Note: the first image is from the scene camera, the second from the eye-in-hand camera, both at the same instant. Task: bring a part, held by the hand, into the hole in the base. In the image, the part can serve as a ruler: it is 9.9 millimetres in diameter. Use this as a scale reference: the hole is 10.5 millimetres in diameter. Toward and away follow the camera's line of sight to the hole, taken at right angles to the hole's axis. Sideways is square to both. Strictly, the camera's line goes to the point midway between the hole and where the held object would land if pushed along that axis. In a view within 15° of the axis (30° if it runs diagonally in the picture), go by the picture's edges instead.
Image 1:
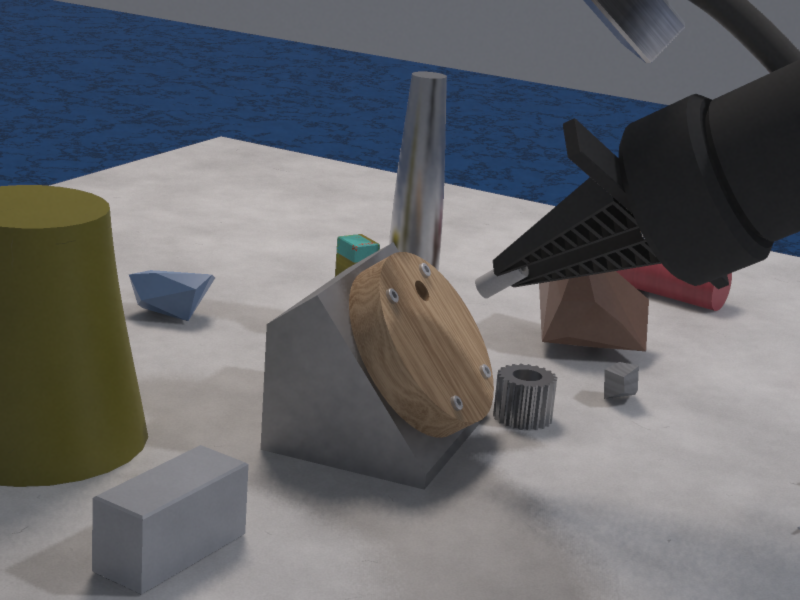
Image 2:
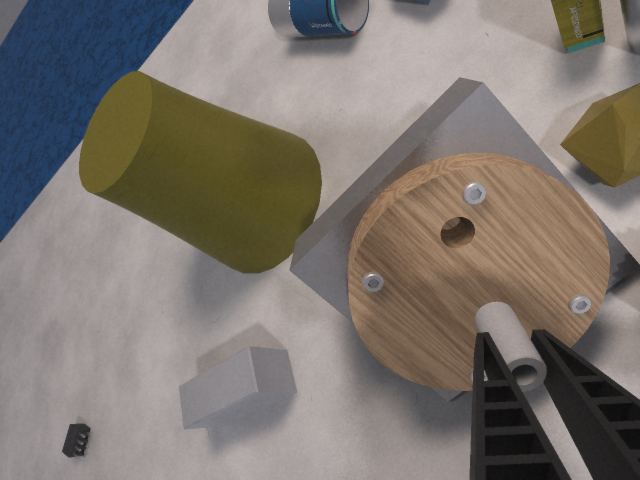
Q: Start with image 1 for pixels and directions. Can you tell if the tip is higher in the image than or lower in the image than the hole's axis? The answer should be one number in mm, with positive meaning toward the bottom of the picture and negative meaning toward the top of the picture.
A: +11.8
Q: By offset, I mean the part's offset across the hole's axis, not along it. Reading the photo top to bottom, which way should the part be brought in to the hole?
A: Toward the top
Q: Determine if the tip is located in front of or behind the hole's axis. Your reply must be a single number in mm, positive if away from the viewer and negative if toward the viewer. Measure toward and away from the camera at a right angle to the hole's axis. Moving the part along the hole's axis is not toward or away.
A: -5.1
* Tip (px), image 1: [482, 288]
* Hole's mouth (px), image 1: [422, 290]
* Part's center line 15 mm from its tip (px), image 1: [509, 273]
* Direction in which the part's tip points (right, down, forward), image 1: [-0.76, 0.44, 0.48]
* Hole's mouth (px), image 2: [457, 232]
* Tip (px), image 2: [494, 318]
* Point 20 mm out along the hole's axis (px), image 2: [476, 261]
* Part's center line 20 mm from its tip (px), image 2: [520, 369]
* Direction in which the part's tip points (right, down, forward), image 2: [0.06, -0.42, 0.91]
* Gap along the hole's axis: 28.6 mm
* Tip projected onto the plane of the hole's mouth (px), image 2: [465, 268]
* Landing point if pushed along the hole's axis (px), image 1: [430, 316]
